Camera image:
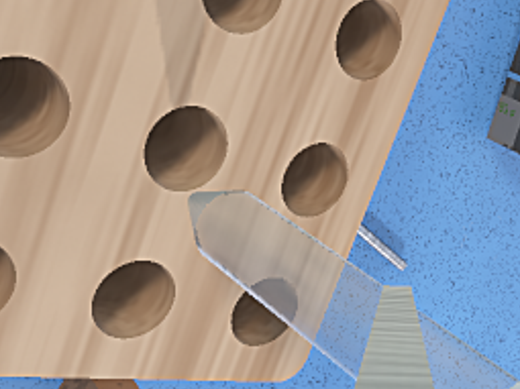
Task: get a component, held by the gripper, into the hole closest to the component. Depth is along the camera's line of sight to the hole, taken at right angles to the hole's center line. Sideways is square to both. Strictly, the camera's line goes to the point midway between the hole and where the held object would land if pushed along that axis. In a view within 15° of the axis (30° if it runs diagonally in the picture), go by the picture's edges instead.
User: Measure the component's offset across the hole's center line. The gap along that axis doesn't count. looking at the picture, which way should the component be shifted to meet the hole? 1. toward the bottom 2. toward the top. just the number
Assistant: 2
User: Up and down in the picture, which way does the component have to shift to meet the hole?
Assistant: Up
